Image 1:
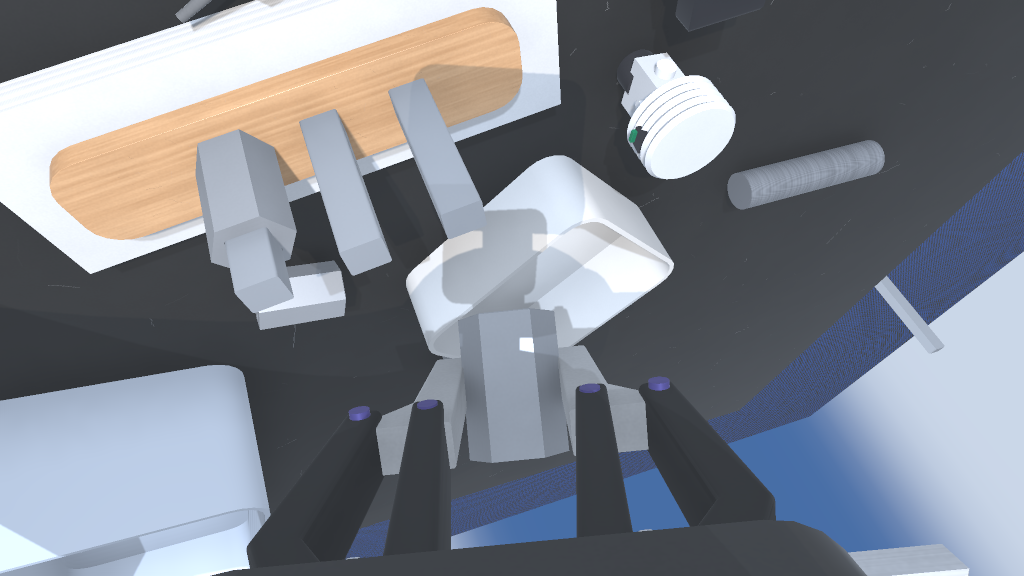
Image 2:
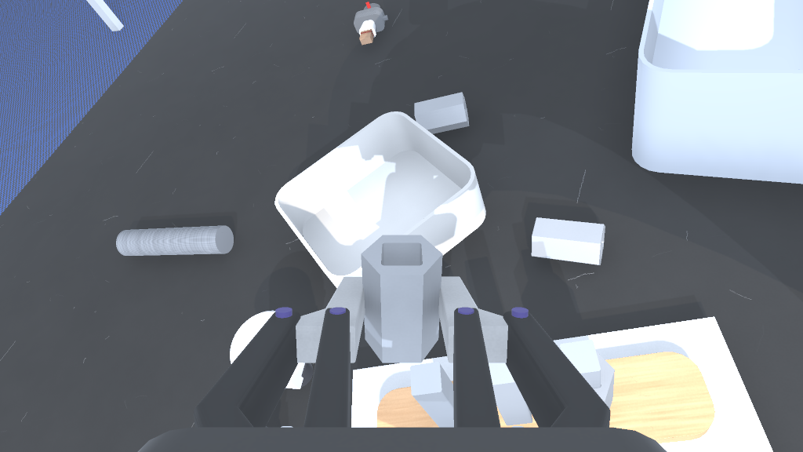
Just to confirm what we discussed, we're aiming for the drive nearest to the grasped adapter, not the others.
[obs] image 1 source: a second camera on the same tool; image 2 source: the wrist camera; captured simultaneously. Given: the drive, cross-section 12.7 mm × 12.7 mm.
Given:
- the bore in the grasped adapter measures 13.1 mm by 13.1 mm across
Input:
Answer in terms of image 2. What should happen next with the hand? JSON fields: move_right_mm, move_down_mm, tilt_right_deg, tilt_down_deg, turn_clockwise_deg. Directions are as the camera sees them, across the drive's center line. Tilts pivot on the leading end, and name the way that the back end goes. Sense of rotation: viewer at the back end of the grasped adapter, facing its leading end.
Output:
{"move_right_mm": 0.0, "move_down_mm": 2.3, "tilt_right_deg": -16, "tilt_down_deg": 22, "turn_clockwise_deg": 2}
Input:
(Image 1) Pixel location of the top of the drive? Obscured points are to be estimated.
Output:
[464, 220]
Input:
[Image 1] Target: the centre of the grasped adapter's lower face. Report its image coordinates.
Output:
[505, 315]
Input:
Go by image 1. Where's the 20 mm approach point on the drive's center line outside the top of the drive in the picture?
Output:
[487, 272]
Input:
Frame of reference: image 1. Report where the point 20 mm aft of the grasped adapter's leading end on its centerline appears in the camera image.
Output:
[513, 388]
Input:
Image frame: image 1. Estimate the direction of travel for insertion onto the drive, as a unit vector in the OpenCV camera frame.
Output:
[-0.36, -0.79, 0.50]
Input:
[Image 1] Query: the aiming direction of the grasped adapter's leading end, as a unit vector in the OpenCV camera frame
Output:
[-0.10, -0.98, 0.15]
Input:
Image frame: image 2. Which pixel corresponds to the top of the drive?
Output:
[425, 378]
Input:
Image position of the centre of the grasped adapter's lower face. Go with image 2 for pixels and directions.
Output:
[401, 340]
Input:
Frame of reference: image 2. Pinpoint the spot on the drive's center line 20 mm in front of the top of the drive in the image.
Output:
[412, 360]
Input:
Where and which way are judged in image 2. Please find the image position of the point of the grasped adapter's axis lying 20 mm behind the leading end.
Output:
[401, 296]
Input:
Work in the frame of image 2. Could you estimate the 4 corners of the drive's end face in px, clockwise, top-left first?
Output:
[410, 365], [439, 361], [441, 391], [411, 395]
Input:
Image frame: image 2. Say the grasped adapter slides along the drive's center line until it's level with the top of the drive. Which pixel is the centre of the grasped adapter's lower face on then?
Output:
[425, 373]
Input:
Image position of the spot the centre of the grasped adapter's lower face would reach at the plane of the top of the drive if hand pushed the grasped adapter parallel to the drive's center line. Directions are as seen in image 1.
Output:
[465, 224]
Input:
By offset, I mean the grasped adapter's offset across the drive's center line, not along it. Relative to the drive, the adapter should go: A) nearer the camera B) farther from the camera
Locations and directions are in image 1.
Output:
A
